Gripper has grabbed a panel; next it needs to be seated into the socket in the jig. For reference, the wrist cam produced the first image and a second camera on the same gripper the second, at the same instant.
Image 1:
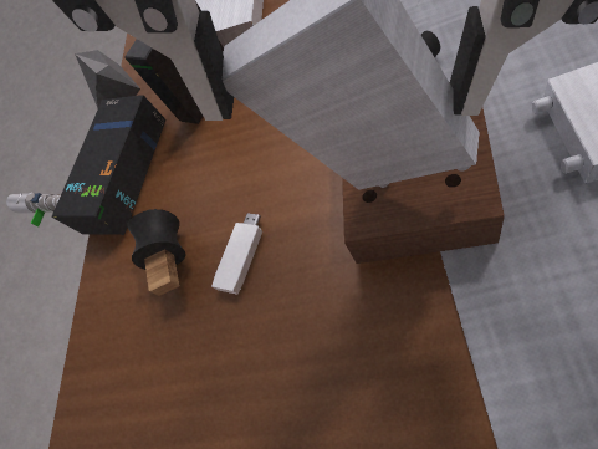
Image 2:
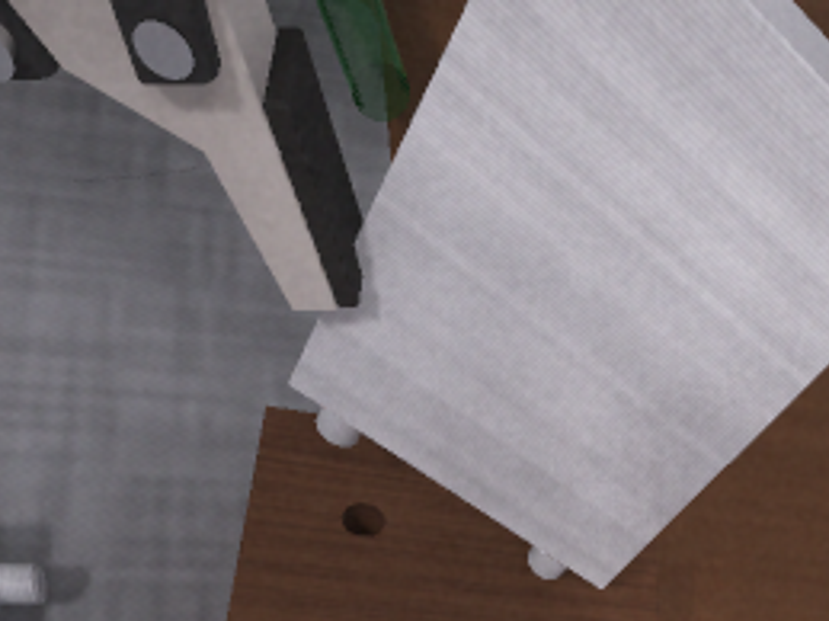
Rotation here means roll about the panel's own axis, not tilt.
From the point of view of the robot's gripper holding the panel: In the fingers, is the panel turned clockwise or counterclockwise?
clockwise
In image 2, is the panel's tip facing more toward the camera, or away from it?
away
